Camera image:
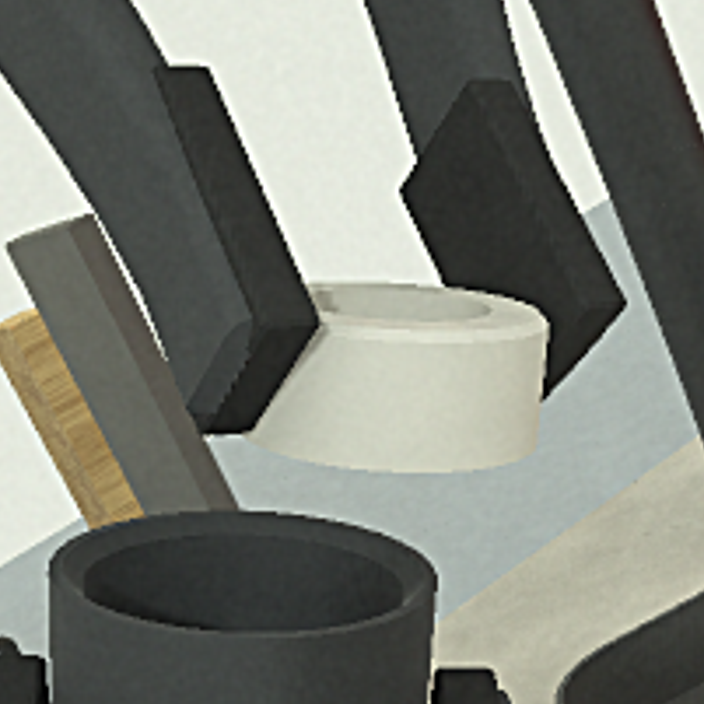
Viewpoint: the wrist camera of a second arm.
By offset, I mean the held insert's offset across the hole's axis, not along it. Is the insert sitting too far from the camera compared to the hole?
Yes
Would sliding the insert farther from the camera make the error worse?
Yes
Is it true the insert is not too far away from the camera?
No
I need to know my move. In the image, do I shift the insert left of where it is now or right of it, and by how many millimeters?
Left of it, 16 mm
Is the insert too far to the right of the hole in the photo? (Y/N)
Y
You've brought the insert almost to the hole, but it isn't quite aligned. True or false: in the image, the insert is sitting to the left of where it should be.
False
